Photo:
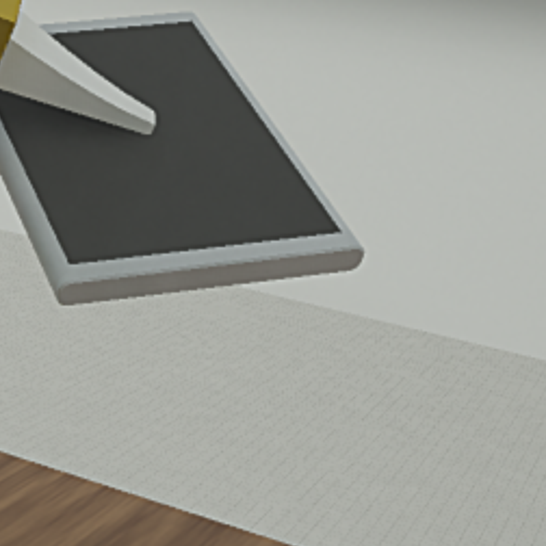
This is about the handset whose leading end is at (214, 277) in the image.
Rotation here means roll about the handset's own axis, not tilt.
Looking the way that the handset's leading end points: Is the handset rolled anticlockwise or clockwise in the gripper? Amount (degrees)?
16.2° clockwise
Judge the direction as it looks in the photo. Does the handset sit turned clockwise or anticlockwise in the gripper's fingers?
Anticlockwise
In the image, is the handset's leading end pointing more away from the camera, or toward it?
Toward
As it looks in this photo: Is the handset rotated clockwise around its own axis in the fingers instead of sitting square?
No
